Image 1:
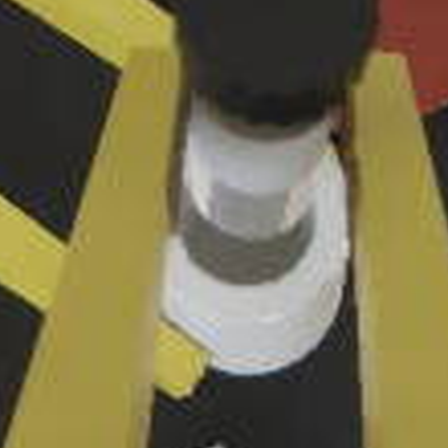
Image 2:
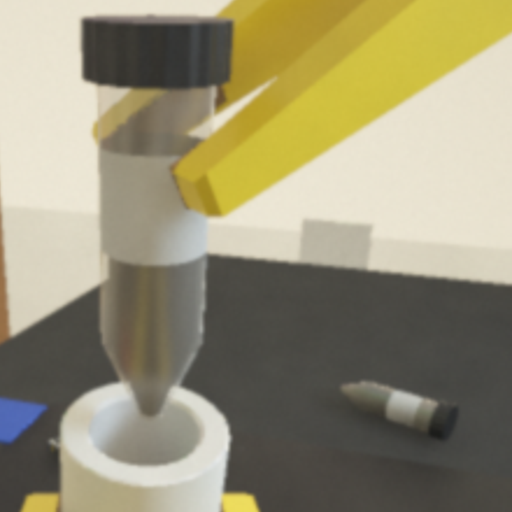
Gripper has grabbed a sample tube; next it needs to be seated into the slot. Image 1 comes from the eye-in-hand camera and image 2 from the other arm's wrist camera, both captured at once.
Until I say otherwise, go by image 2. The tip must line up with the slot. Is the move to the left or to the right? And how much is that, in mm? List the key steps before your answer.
Tip at [150, 414], slot at [144, 427]
Gap along the axis ≈ 2.8 mm
Pushed straight in, it lands at [149, 425]
Its miss has a component of 4.7 px to the right
Scale that way ≈ 5.05 px/mm
Offset = 4.7 / 5.05 = 0.9 mm
=> left, 0.9 mm
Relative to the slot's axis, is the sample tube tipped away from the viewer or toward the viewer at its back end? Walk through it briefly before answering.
Tip at [150, 414]
50 mm back along its center line: [154, 156]
If it were straight, that would be at [165, 161]
The difference has a component of 4.4 px away from the viewer
At about 1.75 px/mm, that's 4.4 / 1.75 = 2.5 mm
Its back end leans asin(2.5 / 50) = 3° that way, so its tip points toward the viewer
=> away
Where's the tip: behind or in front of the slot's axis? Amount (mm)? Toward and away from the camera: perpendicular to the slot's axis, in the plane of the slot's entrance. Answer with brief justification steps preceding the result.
Image 2: tip at [150, 414], slot at [144, 427]
Image 1: tip at [247, 213], slot at [247, 211]
Let g be the gap along the axis, d the offset away from image 2's camera, and s the offset to the right in image 2
s ≈ 0.9 mm
In image 2 it looks 2.6 mm out along the axis: 0.8 g + 0.61 d = 2.6
In image 1 it looks -0.2 mm out along the axis: 0.32 g - 0.59 d - 0.74 s = -0.2
Solving: g = 2.7 mm, d = 0.7 mm
=> behind, 0.7 mm
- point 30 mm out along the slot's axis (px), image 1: [244, 138]
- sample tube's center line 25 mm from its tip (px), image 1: [255, 152]
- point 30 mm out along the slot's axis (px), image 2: [152, 290]
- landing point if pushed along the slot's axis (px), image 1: [247, 219]
